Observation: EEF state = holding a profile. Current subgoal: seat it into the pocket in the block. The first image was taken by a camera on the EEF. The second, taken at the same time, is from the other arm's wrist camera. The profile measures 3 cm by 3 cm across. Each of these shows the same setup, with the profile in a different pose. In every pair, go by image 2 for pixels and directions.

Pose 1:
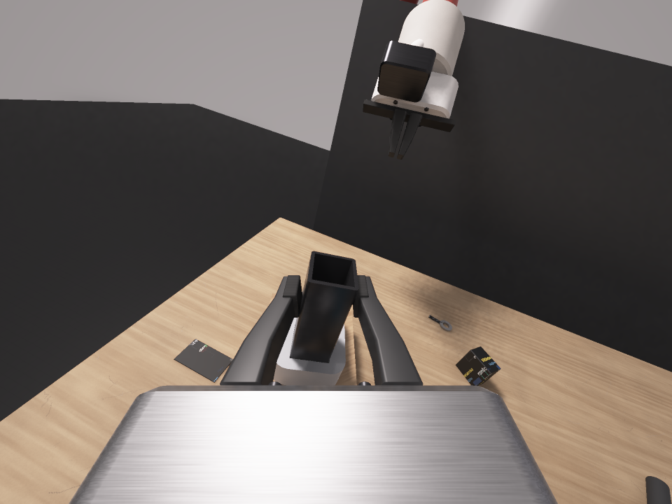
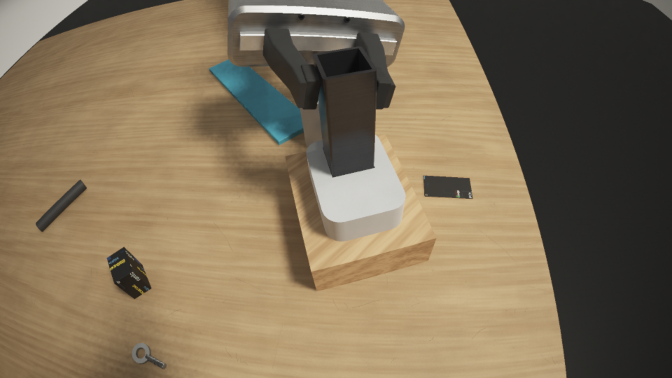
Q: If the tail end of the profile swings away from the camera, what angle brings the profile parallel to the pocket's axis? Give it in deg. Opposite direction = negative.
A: -0.1
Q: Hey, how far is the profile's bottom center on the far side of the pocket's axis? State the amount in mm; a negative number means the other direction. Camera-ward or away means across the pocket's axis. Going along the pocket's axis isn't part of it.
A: 0.0
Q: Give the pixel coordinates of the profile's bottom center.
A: (348, 157)
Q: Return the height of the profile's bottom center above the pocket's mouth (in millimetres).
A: 0.2 mm

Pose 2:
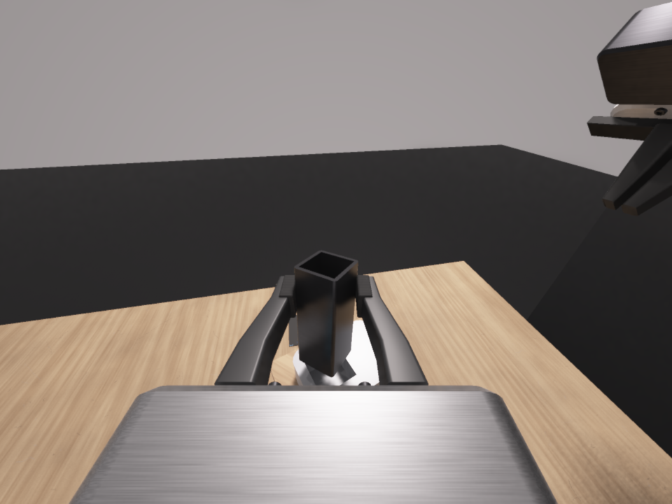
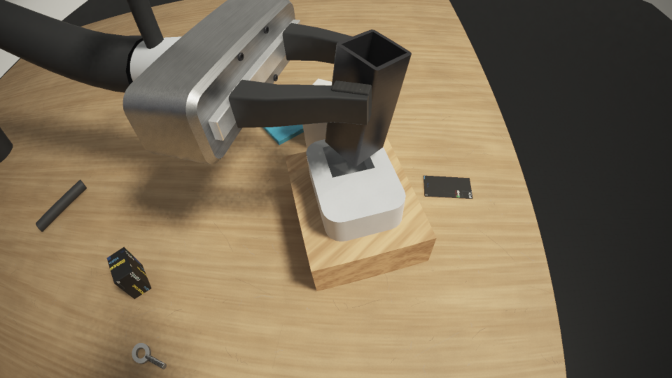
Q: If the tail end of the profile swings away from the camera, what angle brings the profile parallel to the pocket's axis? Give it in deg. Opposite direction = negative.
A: 4.5
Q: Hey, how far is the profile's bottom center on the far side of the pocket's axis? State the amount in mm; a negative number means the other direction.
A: 1.6
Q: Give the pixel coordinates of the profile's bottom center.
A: (354, 143)
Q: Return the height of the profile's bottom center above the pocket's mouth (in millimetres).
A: 12.1 mm

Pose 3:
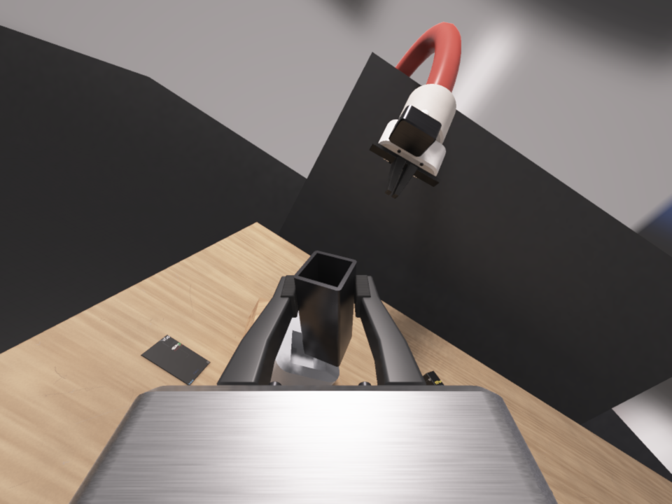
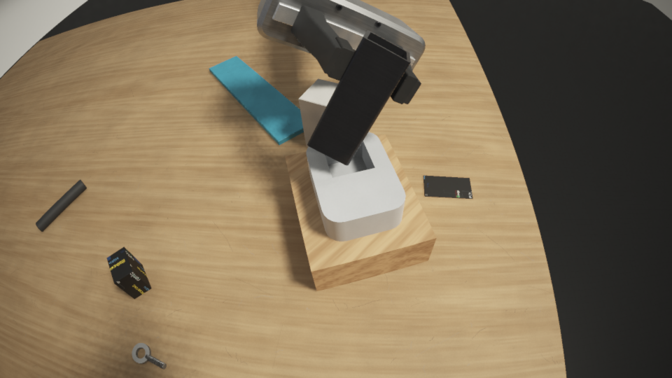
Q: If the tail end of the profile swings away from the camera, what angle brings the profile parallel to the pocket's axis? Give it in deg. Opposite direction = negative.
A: -11.8
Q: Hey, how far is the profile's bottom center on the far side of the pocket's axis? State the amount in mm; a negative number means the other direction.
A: -1.3
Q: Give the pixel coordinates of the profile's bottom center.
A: (331, 145)
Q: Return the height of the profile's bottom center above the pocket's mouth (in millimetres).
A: 14.0 mm
